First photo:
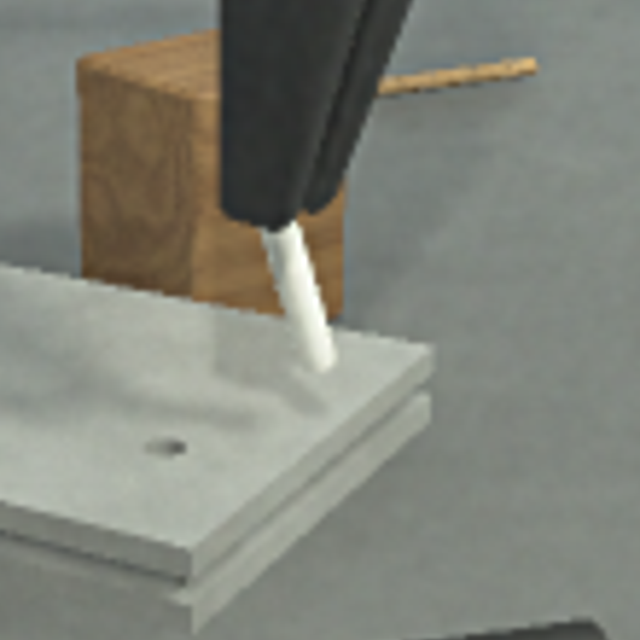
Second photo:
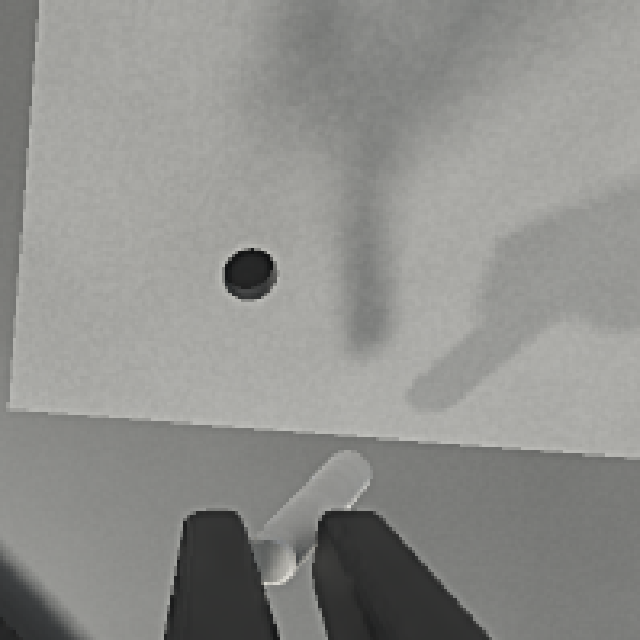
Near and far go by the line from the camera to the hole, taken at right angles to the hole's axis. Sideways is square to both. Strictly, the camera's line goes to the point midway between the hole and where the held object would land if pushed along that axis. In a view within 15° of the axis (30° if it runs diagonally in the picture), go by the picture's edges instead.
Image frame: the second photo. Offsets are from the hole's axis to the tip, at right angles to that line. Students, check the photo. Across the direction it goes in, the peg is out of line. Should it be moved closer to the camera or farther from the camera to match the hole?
Closer

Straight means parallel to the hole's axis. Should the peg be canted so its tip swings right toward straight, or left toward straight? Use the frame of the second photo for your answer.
Left

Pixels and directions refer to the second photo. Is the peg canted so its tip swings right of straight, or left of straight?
Right

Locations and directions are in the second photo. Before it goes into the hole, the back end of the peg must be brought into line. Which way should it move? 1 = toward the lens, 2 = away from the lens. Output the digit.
2

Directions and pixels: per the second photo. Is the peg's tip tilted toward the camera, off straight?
No.

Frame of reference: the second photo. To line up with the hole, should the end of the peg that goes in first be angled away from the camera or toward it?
toward

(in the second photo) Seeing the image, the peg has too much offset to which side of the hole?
The right

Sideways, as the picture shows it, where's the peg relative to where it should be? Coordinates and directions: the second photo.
Too far right

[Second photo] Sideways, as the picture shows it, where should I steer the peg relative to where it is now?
Further left
